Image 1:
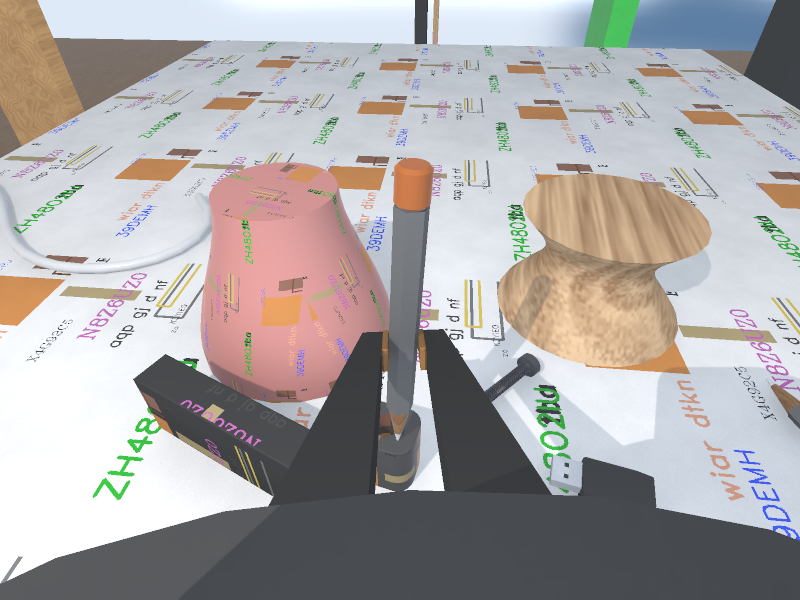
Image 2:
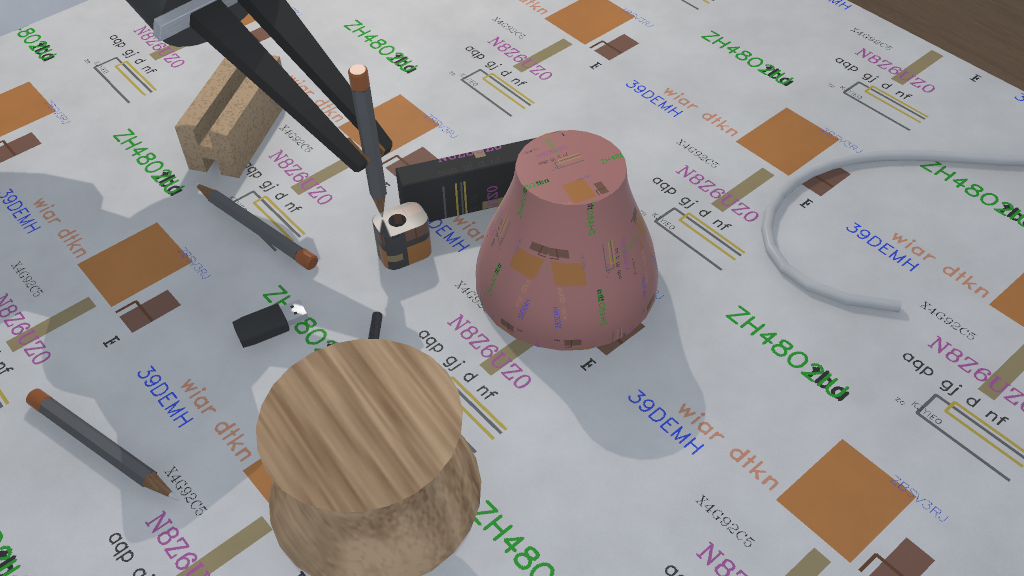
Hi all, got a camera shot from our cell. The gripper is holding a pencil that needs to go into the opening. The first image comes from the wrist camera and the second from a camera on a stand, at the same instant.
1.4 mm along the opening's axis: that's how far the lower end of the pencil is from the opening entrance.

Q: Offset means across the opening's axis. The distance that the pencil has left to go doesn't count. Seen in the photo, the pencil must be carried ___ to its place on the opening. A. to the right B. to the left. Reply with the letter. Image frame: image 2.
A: A
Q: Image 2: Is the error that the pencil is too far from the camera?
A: Yes
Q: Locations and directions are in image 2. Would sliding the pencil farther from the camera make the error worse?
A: Yes
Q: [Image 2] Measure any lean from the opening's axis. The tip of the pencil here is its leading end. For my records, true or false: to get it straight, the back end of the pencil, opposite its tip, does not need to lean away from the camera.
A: False
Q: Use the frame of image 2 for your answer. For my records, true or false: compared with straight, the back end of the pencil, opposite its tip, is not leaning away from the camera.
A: True
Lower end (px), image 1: (397, 439)
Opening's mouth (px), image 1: (385, 425)
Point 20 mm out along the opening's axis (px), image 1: (384, 392)
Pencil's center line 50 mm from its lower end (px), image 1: (403, 342)
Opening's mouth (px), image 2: (397, 220)
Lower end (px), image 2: (382, 216)
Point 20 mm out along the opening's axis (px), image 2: (393, 195)
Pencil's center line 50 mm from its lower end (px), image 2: (371, 154)
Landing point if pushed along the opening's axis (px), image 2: (382, 218)
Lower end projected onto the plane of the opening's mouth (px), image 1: (397, 441)
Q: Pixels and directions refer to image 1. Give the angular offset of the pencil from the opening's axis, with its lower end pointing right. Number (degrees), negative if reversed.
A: -3
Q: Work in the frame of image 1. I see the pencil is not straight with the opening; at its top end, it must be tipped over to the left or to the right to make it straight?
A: It must be tipped to the left.
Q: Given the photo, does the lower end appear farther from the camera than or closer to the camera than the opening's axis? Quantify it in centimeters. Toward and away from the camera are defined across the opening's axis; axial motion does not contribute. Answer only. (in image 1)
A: Closer, 0.8 cm
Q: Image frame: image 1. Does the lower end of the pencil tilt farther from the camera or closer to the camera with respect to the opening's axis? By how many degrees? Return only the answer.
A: Closer, 2°
